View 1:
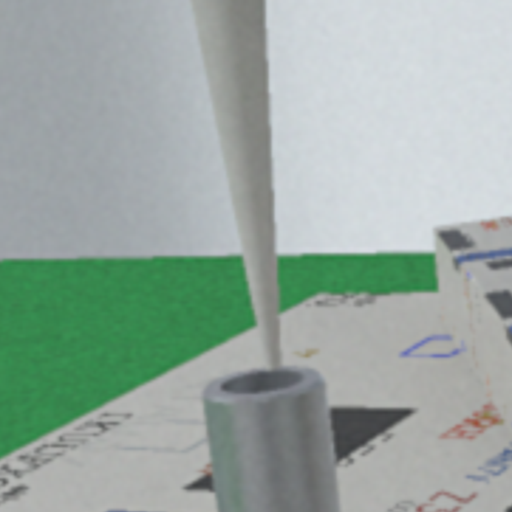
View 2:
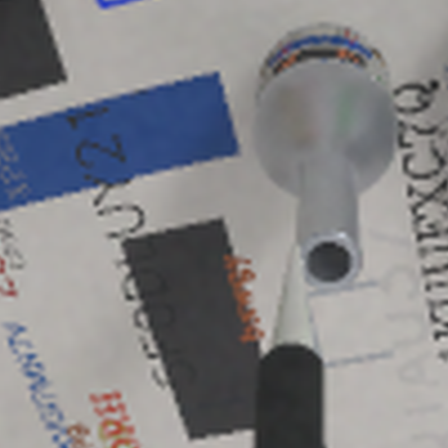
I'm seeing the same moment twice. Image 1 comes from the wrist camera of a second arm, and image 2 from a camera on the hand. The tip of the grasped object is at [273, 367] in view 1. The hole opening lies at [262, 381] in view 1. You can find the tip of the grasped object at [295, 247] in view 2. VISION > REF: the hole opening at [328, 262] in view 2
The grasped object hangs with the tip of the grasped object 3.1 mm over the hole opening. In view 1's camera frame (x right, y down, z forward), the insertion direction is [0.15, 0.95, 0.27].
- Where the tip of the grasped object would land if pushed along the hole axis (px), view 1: [277, 399]
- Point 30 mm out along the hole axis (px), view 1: [223, 66]
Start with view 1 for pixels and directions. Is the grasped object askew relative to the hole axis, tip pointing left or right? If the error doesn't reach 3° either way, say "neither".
neither
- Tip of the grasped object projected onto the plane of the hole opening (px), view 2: [295, 239]
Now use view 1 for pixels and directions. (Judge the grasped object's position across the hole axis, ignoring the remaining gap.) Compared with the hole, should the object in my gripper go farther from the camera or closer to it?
It should go farther from the camera.
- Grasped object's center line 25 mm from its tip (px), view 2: [292, 322]
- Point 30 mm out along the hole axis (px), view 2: [331, 353]
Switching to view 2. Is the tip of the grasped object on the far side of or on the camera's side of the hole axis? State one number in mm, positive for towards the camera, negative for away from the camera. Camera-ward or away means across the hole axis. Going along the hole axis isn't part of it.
4.4
